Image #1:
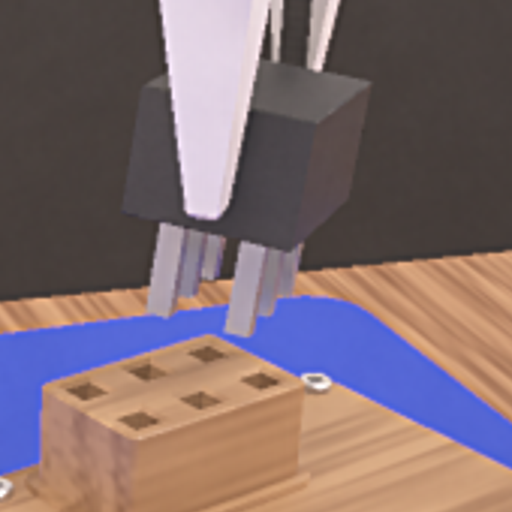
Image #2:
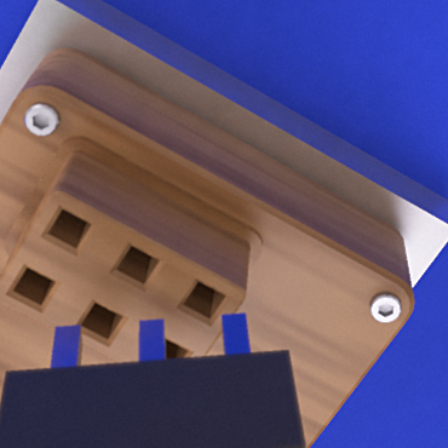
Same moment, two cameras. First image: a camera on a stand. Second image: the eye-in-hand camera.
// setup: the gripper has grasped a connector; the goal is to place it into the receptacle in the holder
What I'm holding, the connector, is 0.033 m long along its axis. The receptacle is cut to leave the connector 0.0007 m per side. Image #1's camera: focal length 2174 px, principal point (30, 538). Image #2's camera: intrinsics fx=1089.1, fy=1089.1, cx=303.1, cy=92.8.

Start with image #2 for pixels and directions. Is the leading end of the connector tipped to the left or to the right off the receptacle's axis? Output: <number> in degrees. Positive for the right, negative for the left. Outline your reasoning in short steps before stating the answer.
Leading end at (154, 362)
10 mm back along its center line: (154, 408)
If it were straight, that would be at (145, 404)
The difference has a component of 10.0 px to the right
At about 7.12 px/mm, that's 10.0 / 7.12 = 1.4 mm
Its rear end leans asin(1.4 / 10) = 8° that way, so its leading end points to the left
Answer: -8
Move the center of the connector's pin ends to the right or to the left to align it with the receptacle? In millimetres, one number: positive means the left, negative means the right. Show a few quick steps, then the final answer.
Leading end at (154, 362), receptacle at (118, 295)
Gap along the axis ≈ 11.2 mm
Pushed straight in, it lands at (163, 320)
Its miss has a component of 49.5 px to the right
Scale that way ≈ 6.36 px/mm
Offset = 49.5 / 6.36 = 7.8 mm
Answer: 7.8
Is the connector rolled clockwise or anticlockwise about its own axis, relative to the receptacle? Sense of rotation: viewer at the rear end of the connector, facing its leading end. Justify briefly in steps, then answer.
Across its leading end, its midline runs from (60, 369) to (246, 355)
Matched to the receptacle, that would run from (70, 328) to (234, 394)
So it's rolled about 32° anticlockwise
Answer: Anticlockwise
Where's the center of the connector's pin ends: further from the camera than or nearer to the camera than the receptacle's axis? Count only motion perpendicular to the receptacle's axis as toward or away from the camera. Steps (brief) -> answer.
Image #2: leading end at (154, 362), receptacle at (118, 295)
Image #1: leading end at (221, 302), receptacle at (174, 382)
Let g be the gap along the axis, d the offset away from image #2's camera, and s the offset to the right in image #2
s ≈ 7.8 mm
In image #2 it looks 8.0 mm out along the axis: 0.54 g + 0.84 d - 0.03 s = 8.0
In image #1 it looks 12.4 mm out along the axis: 0.91 g - 0.22 d + 0.36 s = 12.4
Solving: g = 11.2 mm, d = 2.6 mm
Answer: Further
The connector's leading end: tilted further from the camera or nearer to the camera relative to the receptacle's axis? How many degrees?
Nearer, 2°
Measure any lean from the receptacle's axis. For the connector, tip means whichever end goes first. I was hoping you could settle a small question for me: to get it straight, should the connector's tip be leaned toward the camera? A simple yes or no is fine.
No
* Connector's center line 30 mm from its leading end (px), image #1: (257, 105)
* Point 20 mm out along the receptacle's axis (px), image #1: (182, 258)
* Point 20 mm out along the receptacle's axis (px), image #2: (96, 371)
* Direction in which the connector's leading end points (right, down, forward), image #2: [-0.12, -0.42, 0.90]
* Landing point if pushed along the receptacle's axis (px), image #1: (216, 370)
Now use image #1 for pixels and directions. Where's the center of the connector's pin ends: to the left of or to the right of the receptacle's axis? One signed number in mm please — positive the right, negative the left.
6.2
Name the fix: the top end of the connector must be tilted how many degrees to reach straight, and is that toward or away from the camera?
6 degrees toward the camera
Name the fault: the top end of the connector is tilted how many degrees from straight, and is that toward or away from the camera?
6 degrees away from the camera
